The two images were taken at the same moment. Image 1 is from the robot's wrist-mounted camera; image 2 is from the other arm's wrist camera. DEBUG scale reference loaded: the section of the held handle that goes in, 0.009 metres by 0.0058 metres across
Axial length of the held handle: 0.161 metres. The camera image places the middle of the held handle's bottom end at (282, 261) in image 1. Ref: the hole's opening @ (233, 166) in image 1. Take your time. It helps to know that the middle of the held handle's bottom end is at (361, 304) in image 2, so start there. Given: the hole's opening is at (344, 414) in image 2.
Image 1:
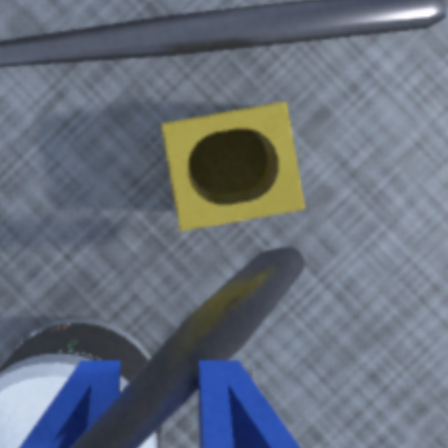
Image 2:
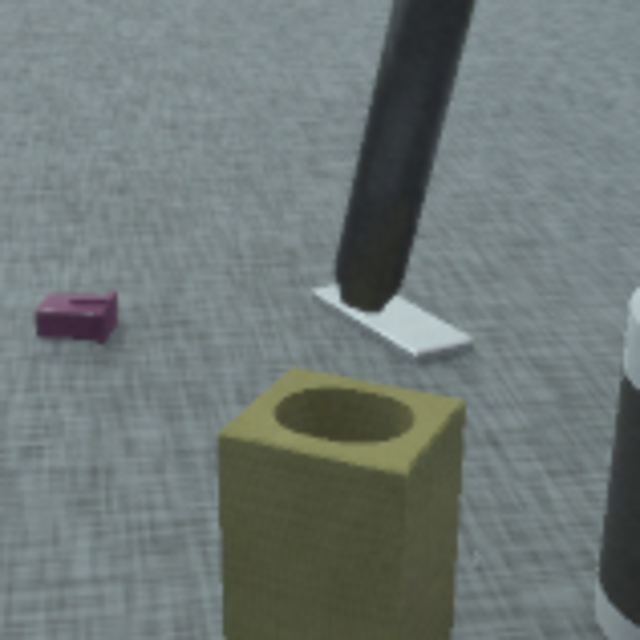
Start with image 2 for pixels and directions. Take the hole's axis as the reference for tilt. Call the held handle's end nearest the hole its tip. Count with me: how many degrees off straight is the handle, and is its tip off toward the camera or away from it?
5 degrees, away from the camera.

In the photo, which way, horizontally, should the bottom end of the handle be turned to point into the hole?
Right
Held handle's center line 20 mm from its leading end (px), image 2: (397, 156)
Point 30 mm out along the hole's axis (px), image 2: (347, 160)
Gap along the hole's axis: 6.3 mm
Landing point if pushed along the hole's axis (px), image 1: (279, 257)

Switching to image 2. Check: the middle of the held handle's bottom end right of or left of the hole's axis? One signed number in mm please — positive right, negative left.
1.8

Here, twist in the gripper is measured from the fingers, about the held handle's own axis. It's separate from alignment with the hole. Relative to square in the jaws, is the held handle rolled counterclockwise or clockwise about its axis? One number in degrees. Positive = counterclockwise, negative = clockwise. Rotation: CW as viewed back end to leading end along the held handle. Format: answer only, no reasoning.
14
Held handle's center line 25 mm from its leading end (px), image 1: (259, 285)
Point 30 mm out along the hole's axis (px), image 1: (239, 173)

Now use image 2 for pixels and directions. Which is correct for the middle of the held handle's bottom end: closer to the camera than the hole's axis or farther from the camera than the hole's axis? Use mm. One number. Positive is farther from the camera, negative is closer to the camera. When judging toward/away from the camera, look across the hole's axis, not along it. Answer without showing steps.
18.3

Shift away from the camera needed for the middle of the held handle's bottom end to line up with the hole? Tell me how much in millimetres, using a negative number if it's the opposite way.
-18.3
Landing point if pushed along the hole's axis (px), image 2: (360, 351)

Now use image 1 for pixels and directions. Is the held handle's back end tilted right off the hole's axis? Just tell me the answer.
No
